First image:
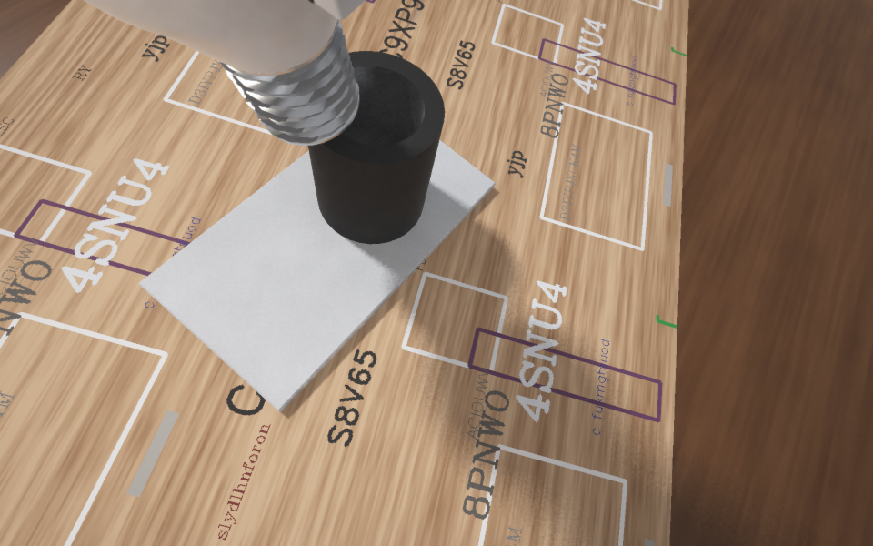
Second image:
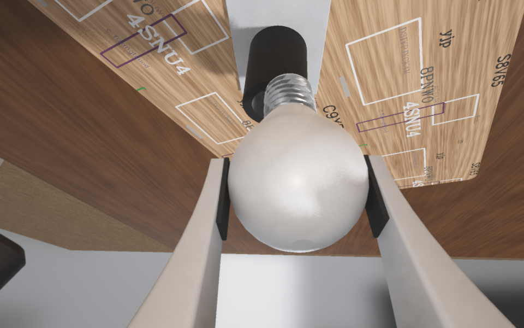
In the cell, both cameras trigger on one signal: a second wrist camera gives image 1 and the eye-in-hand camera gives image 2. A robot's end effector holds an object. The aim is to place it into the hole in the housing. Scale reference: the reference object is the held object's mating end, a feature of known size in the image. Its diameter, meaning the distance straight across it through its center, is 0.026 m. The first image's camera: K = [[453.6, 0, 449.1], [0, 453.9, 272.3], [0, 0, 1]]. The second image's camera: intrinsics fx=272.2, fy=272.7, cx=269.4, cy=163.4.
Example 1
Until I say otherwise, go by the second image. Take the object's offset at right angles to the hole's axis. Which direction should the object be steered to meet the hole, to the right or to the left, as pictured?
It should be steered to the left.

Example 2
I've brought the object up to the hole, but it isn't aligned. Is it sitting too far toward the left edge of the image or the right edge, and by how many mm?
The right edge, 7 mm

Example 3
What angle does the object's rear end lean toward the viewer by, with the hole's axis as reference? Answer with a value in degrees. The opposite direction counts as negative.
11

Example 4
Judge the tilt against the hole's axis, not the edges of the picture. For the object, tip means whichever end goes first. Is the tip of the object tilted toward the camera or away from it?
away

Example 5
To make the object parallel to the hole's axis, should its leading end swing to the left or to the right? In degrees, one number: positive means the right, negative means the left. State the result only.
4

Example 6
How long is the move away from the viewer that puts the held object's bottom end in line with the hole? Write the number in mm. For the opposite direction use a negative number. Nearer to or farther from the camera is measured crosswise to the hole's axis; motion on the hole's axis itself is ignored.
16
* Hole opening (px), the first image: (375,104)
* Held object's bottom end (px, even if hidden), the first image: (309,102)
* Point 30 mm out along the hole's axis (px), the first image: (378,3)
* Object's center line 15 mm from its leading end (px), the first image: (289,58)
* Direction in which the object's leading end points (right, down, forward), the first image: [0.00, 0.28, 0.96]
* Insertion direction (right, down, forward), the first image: [-0.18, 0.37, 0.91]
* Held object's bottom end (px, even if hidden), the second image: (288,94)
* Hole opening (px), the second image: (275,105)
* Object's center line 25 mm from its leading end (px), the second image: (291,125)
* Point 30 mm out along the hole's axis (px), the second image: (272,148)
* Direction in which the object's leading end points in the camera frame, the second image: [-0.01, -0.75, 0.66]
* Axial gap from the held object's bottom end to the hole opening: 6 mm
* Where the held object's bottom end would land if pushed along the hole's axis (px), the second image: (288,86)
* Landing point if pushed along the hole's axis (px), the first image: (312,119)

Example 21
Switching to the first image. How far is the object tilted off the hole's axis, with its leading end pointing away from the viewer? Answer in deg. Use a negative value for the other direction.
5

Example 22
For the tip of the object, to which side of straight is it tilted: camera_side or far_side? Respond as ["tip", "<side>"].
["tip", "far_side"]
